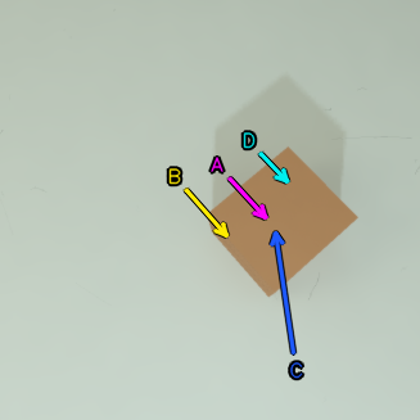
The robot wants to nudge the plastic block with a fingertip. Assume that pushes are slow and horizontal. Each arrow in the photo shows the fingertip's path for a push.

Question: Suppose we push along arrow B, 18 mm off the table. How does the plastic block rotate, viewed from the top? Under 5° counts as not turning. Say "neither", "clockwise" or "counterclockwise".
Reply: counterclockwise
